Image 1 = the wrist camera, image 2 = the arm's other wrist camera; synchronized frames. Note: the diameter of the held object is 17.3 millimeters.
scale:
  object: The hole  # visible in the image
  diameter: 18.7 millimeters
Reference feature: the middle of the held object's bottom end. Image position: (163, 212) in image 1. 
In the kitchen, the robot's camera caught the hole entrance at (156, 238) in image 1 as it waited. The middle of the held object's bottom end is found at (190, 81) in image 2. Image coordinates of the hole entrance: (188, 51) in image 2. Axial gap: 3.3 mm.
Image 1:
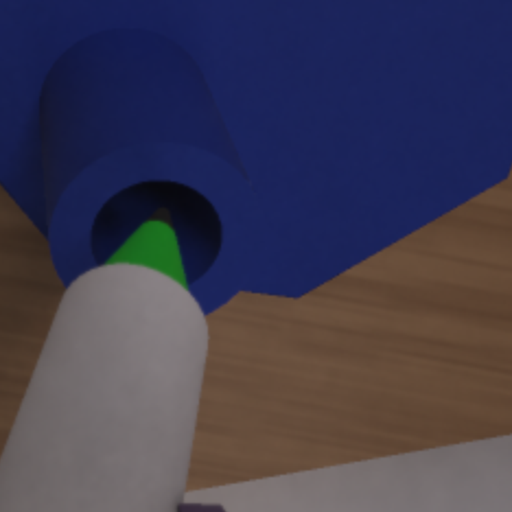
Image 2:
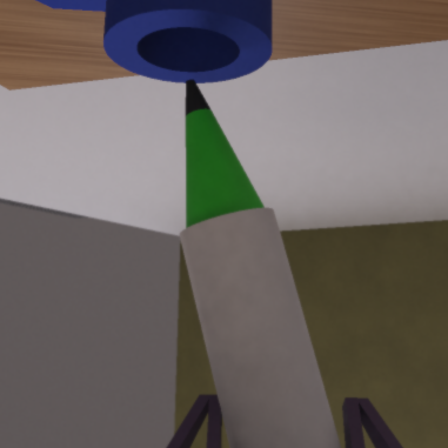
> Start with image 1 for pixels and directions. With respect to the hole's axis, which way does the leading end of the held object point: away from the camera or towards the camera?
away

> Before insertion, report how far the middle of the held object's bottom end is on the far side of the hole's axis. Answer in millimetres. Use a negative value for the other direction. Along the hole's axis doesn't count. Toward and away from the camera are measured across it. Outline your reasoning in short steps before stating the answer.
Image 1: leading end at (163, 212), hole at (156, 238)
Image 2: leading end at (190, 81), hole at (188, 51)
Let g be the gap along the axis, d the offset away from image 1's camera, and s the offset to the right in image 1
s ≈ 1.8 mm
In image 1 it looks -3.1 mm out along the axis: 0.53 g + 0.85 d - 0.01 s = -3.1
In image 2 it looks 5.6 mm out along the axis: 0.9 g - 0.4 d + 0.16 s = 5.6
Solving: g = 3.4 mm, d = -5.7 mm
Answer: -5.7

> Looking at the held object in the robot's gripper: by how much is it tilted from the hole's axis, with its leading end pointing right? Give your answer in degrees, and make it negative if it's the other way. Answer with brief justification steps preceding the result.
Leading end at (163, 212)
50 mm back along its center line: (96, 460)
If it were straight, that would be at (235, 477)
The difference has a component of 130.4 px left
At about 10.46 px/mm, that's 130.4 / 10.46 = 12.5 mm
Its tail end leans asin(12.5 / 50) = 14° that way, so its leading end points right
Answer: 14
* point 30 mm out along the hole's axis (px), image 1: (189, 372)
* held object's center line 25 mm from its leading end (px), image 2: (222, 206)
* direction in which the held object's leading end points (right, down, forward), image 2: [-0.25, -0.93, 0.26]
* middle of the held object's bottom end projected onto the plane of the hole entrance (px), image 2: (190, 65)
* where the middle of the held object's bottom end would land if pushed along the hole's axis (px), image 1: (159, 200)
